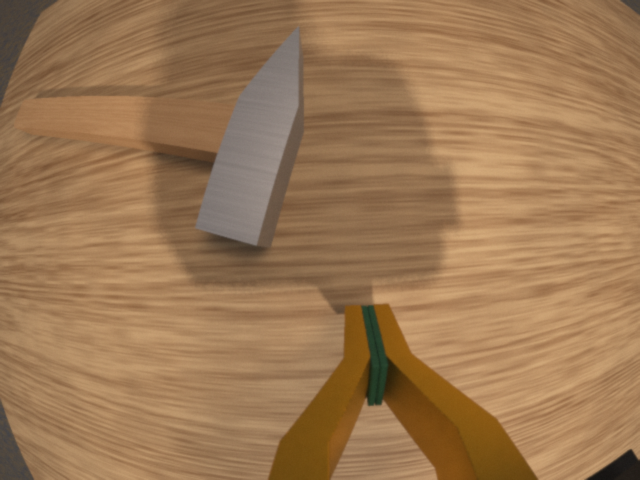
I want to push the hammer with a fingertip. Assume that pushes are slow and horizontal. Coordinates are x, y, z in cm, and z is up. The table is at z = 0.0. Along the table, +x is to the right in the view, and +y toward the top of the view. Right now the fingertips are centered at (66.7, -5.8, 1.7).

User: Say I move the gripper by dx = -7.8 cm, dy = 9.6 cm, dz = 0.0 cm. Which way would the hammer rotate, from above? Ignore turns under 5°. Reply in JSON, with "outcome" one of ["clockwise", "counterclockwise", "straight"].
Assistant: {"outcome": "clockwise"}

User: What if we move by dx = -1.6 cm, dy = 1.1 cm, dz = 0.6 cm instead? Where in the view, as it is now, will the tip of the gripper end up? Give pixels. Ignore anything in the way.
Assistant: (326, 300)
